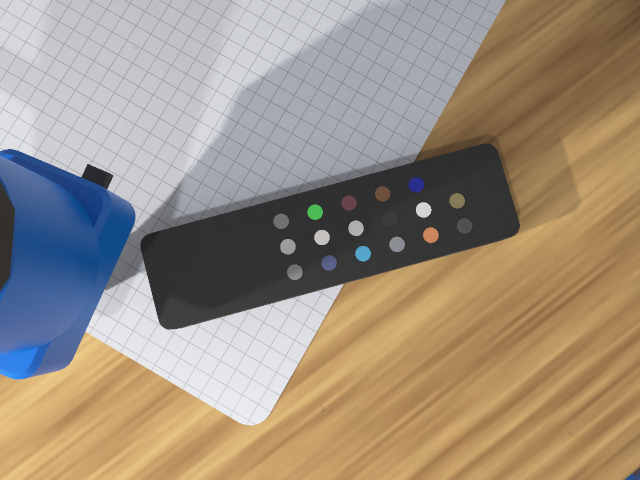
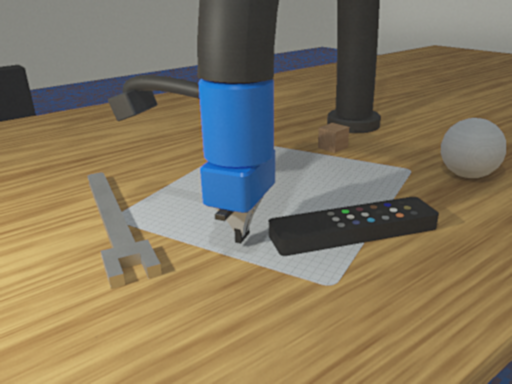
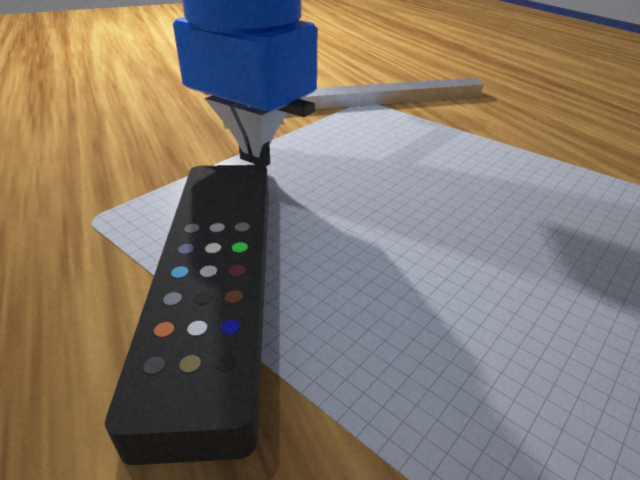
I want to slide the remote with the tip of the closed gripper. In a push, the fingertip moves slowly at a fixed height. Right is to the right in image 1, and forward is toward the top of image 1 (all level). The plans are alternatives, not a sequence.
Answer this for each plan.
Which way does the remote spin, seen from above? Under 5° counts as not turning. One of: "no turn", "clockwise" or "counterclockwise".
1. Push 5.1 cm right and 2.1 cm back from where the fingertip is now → counterclockwise
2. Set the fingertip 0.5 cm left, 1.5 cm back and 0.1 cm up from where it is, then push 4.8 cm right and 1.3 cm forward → no turn
